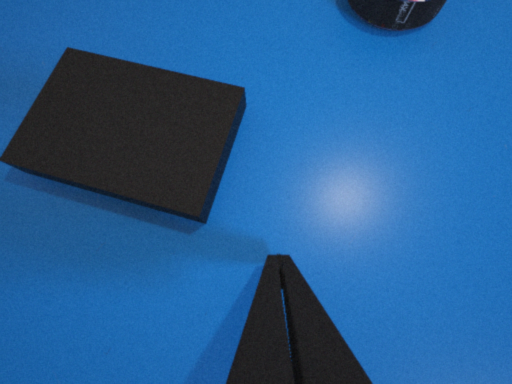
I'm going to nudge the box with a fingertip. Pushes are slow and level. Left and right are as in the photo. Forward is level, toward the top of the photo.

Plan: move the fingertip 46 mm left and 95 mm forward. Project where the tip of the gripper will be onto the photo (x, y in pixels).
(211, 129)

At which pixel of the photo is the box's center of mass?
(133, 131)

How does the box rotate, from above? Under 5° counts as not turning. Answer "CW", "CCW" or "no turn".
CCW
